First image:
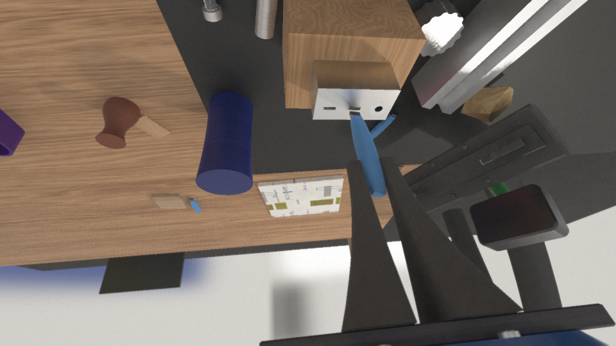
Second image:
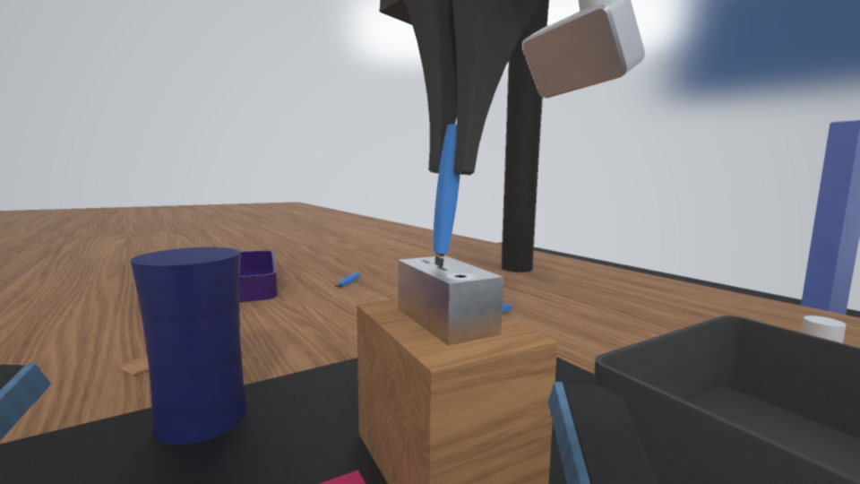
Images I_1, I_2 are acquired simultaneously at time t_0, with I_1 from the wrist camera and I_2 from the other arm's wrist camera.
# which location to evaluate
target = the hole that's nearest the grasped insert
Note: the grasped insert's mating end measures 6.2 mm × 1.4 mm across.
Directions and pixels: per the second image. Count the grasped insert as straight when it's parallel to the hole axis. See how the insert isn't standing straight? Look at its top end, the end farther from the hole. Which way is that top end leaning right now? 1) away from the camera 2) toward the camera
1
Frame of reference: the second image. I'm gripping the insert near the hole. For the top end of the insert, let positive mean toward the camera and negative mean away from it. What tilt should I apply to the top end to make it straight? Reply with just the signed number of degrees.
3.1
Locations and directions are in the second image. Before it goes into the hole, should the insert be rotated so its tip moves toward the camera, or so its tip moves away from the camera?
It should be rotated so its tip moves away from the camera.
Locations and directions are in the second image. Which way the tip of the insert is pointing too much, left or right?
It points too much to the left.
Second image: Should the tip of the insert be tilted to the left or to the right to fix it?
The tip should be tilted to the right.
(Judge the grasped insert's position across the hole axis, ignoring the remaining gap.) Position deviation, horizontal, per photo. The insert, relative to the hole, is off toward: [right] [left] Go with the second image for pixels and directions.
Left
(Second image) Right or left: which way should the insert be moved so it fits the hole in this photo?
right
